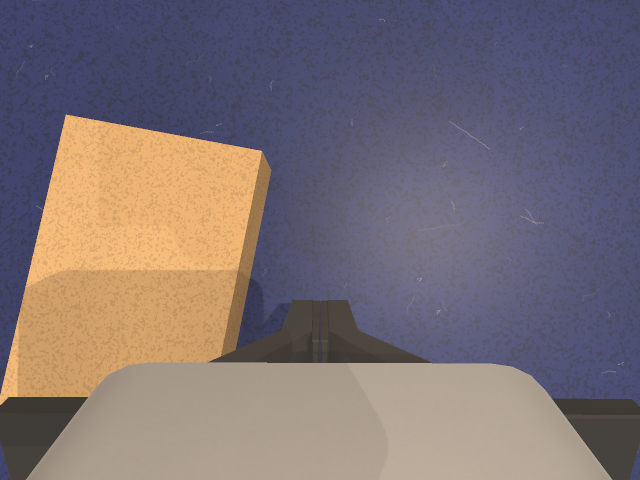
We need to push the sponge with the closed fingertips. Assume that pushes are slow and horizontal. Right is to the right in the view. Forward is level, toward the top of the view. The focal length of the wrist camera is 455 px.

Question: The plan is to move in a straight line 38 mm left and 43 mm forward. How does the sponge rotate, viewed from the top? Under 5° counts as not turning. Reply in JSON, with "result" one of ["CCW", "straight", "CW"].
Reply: {"result": "CCW"}
